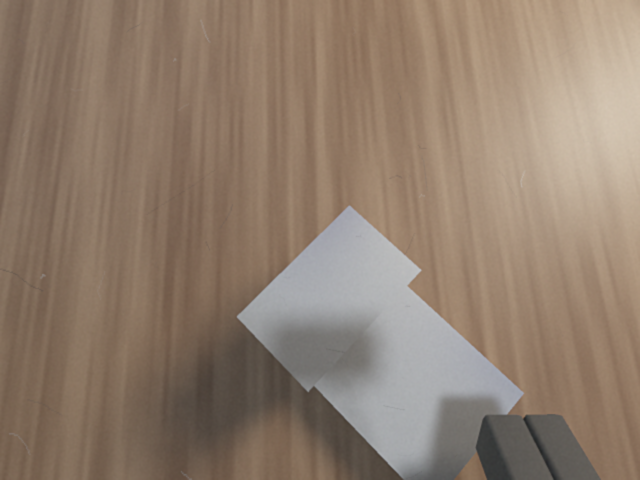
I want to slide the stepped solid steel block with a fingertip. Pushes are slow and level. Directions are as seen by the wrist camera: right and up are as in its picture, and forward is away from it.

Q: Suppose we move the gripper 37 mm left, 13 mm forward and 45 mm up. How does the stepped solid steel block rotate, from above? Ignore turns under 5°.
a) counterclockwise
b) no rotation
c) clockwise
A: a
